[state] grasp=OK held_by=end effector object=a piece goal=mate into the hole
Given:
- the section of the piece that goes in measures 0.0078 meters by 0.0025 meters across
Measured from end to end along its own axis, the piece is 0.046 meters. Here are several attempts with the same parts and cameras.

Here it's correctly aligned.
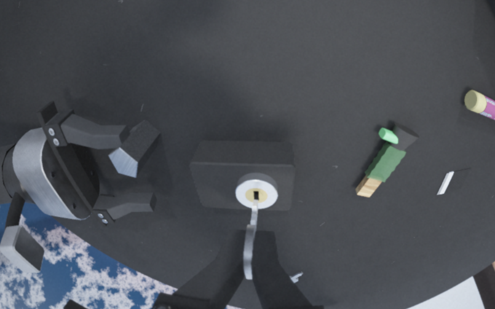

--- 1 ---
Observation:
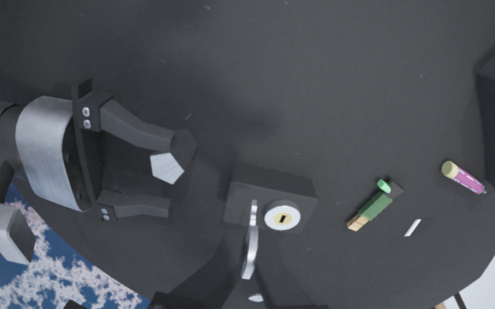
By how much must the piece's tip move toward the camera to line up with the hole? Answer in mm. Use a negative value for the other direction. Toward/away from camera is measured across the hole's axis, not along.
-28.5
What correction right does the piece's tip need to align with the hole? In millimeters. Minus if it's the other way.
17.7
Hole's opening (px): [282, 219]

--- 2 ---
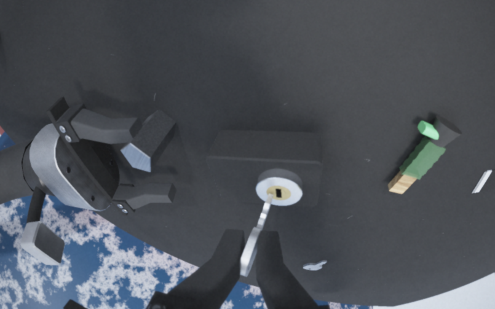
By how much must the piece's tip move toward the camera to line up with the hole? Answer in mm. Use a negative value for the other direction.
2.0
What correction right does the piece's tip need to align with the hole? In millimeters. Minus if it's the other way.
4.0
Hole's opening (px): [278, 193]

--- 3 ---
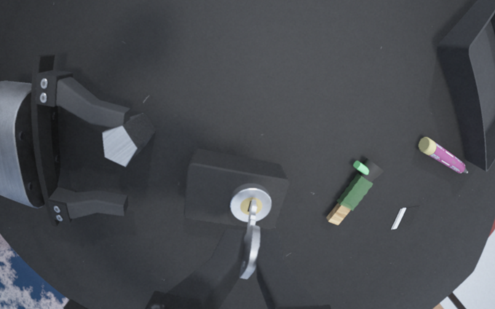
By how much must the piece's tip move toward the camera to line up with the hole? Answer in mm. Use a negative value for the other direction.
-5.7
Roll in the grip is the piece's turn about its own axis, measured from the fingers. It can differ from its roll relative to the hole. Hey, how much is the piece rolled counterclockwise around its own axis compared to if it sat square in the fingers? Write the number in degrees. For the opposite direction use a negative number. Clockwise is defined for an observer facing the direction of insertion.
-20
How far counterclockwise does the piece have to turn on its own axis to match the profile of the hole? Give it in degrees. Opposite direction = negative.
3
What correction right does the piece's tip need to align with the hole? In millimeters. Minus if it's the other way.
-2.2
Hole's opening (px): [251, 206]

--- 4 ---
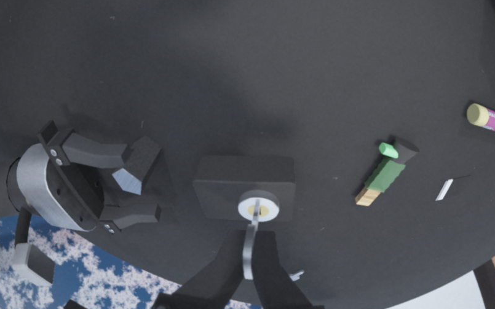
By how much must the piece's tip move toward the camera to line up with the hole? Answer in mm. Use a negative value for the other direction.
-8.8
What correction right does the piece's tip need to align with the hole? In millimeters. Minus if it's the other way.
0.6
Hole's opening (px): [258, 210]
